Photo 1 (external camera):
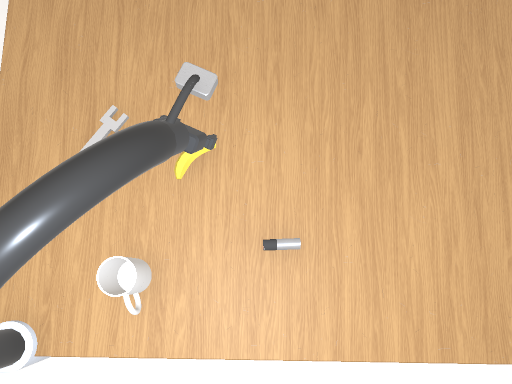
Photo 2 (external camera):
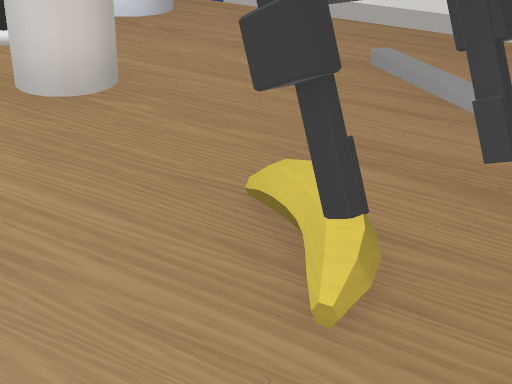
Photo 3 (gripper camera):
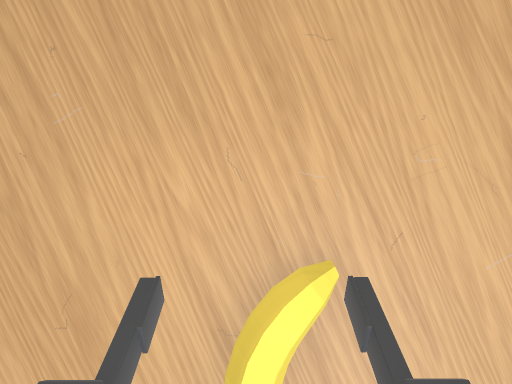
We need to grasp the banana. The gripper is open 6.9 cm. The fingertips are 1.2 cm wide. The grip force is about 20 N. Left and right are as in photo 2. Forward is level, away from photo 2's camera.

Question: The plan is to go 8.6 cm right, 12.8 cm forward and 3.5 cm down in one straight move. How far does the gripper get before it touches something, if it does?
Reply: About 12.8 cm
